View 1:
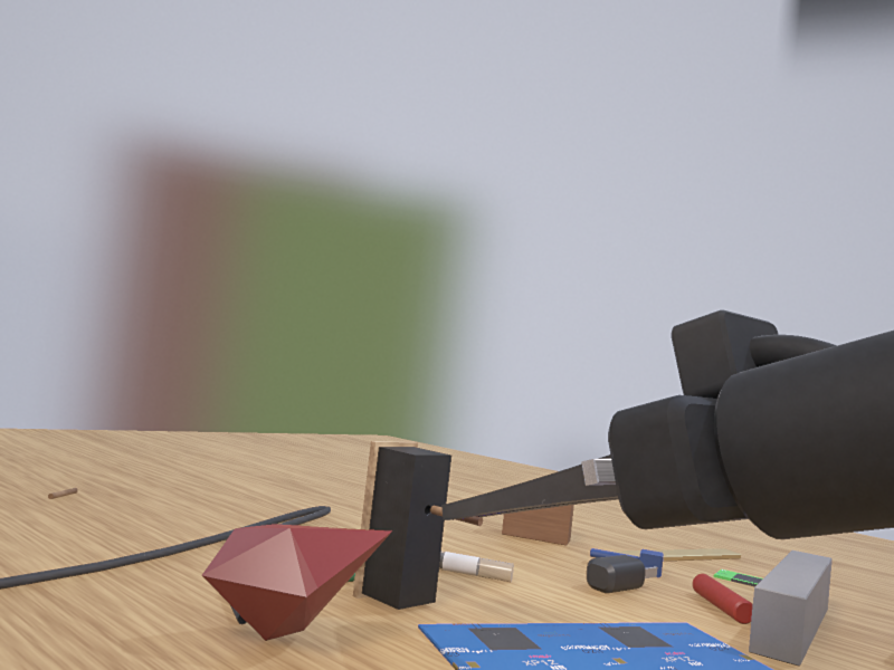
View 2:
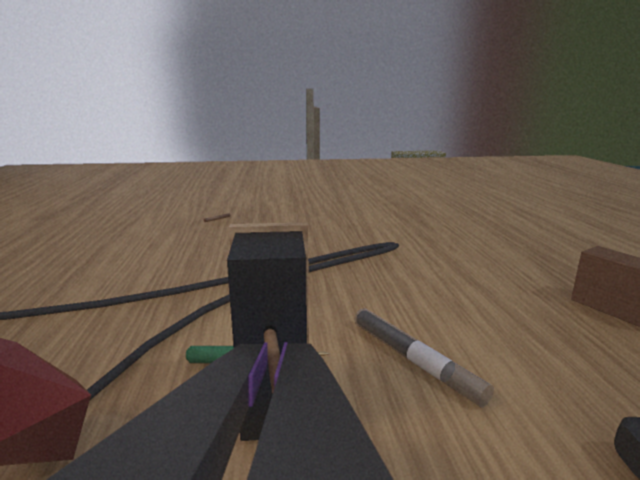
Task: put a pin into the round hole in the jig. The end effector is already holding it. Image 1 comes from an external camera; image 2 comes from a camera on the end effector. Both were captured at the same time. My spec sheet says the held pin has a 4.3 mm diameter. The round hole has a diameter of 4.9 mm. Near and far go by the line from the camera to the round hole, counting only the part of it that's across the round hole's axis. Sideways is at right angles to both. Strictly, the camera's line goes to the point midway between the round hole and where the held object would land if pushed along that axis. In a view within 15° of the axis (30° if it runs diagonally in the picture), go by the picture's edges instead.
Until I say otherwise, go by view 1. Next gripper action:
Tilt the pin's rear end 6.3 degrees to the near side, pivoting on its tip. Move the pin 0.9 mm toward the bottom of the picture. Then slide it straight in.
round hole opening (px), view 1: (428, 510)
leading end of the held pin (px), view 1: (433, 509)
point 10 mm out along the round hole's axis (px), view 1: (441, 514)
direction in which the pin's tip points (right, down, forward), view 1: [-0.78, -0.06, 0.62]
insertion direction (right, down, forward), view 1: [-0.71, -0.05, 0.70]
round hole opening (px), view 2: (270, 331)
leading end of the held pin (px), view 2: (269, 334)
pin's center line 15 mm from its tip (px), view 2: (274, 359)
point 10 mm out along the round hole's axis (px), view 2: (269, 347)
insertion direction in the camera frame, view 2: [-0.09, -0.33, 0.94]
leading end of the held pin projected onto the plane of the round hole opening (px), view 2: (270, 329)
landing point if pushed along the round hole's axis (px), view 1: (428, 508)
